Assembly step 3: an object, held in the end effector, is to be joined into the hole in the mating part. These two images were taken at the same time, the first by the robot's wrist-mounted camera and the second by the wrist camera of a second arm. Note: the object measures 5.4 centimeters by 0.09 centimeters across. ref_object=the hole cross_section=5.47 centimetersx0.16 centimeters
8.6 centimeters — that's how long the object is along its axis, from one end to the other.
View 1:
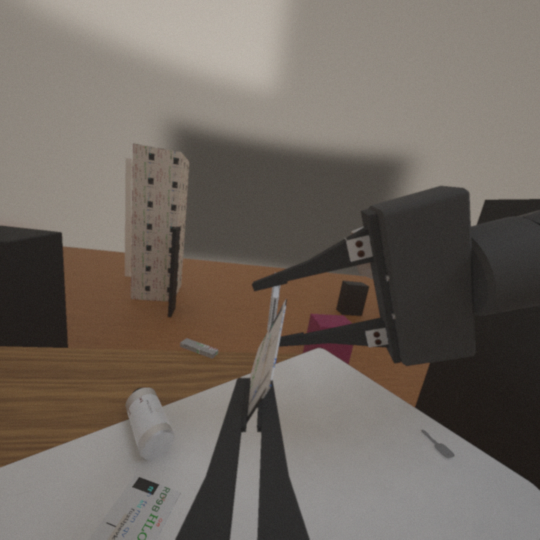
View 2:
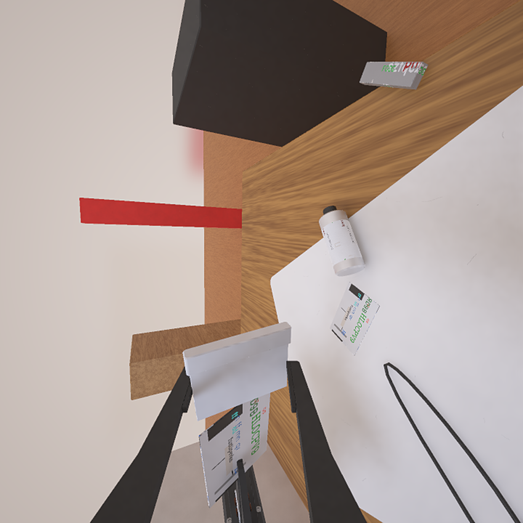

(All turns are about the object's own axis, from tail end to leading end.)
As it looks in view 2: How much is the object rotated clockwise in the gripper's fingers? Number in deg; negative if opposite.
-25.7
